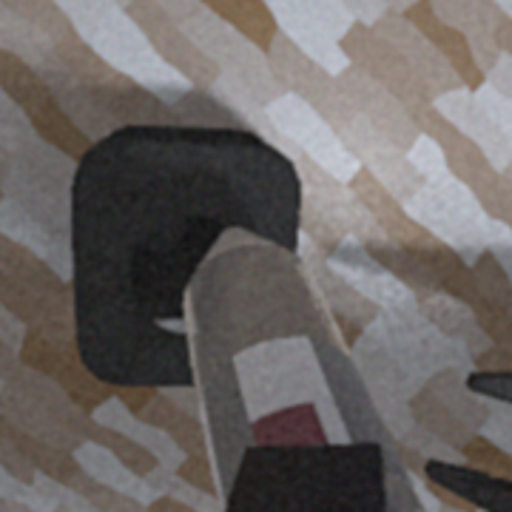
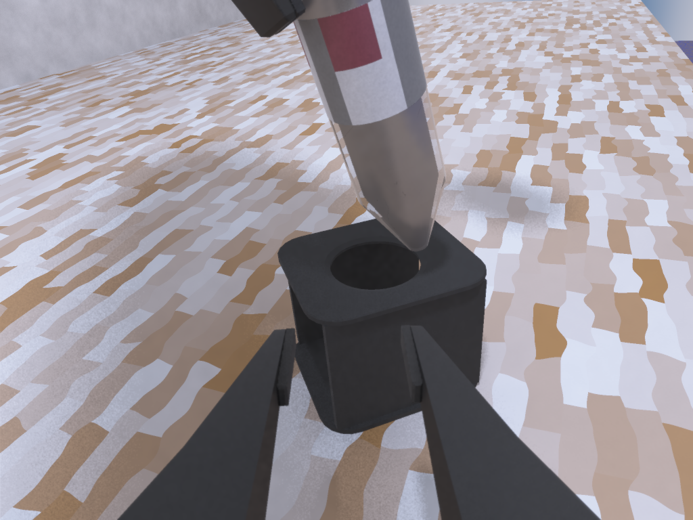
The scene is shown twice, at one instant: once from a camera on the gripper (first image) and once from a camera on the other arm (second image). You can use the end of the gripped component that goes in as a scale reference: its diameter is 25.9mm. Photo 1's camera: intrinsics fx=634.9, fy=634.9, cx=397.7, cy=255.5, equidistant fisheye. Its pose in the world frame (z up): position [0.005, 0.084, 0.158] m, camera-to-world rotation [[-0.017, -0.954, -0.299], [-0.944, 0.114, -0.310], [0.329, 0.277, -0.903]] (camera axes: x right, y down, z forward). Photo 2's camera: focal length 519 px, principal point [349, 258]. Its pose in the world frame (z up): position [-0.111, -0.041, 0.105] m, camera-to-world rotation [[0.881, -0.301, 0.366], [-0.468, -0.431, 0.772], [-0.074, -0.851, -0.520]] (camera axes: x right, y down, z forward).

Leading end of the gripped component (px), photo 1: [233, 240]
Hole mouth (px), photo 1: [191, 277]
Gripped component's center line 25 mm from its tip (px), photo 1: [253, 308]
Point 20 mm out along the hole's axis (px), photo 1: [194, 308]
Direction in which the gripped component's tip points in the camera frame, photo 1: [-0.35, -0.52, 0.77]
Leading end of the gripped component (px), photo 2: [418, 244]
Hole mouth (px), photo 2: [375, 261]
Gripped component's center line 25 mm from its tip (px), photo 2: [399, 178]
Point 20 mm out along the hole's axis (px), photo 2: [371, 206]
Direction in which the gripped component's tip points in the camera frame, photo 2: [0.30, 0.72, 0.63]
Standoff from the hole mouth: 0.8 cm
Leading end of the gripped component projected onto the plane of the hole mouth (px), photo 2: [418, 265]
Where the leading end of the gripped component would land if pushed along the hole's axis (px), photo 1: [230, 231]
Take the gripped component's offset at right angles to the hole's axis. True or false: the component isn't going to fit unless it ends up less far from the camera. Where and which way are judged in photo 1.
False
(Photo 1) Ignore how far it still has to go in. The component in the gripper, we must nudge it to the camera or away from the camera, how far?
Away from the camera, 9 mm.
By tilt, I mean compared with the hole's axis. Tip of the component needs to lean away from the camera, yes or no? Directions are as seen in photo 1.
Yes
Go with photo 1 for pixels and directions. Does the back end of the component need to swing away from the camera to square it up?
No
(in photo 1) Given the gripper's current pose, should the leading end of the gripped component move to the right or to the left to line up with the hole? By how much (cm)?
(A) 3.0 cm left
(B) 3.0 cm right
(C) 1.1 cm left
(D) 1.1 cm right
C
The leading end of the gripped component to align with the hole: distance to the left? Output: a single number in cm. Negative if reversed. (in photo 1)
1.1
